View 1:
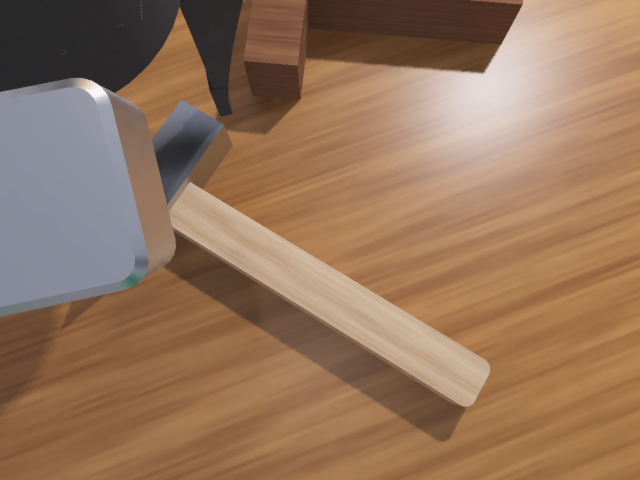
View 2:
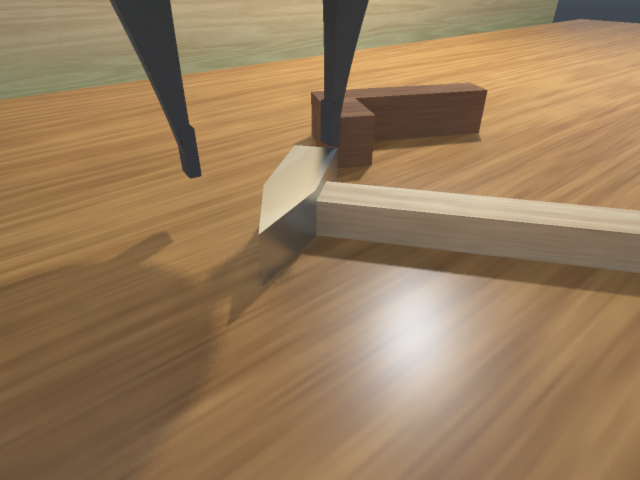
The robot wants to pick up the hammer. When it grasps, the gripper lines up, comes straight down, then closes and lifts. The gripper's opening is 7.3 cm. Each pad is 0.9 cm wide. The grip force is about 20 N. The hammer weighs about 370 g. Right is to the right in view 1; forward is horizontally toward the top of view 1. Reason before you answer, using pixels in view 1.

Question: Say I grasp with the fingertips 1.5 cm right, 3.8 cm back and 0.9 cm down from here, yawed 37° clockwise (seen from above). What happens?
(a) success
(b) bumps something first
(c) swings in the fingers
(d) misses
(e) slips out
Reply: Open fingertips: (102, 176) and (243, 236)
Their height above the table: 1.5 cm
Way in: a finger hits the hammer at (249, 249).
Answer: b
